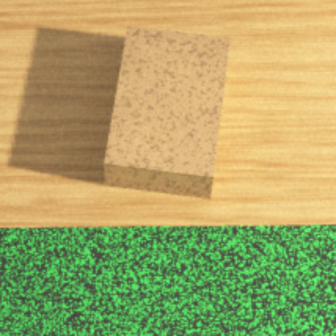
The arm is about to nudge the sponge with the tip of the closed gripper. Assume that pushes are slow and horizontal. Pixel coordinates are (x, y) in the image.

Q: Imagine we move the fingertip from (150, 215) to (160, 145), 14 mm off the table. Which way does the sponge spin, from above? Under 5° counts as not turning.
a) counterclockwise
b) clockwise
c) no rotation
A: c
